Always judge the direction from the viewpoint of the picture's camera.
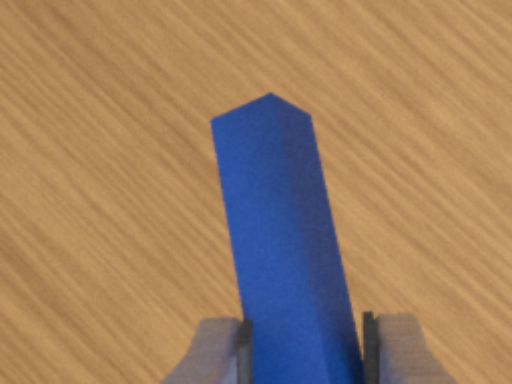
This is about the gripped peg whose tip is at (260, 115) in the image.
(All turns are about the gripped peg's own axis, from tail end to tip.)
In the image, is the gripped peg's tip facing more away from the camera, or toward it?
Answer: away

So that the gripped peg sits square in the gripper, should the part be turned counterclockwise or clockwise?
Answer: clockwise

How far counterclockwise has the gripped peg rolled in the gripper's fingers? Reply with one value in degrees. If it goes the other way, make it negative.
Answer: 29
